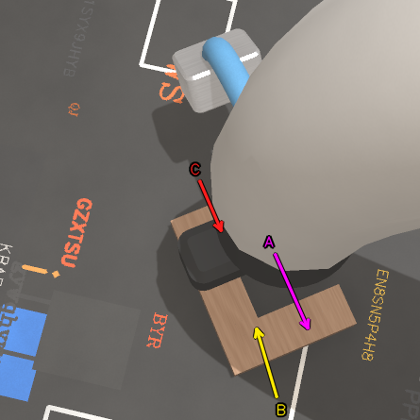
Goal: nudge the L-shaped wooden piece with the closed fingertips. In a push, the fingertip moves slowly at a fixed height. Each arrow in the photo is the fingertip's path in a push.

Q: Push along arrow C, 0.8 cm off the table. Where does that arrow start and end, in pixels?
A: From (199, 181) to (221, 230)

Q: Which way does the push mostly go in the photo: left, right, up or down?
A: down

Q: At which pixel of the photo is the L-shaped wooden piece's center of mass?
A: (250, 301)

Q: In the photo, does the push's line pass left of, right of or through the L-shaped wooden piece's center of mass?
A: Through it

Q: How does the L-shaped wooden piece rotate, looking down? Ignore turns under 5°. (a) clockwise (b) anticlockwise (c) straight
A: c
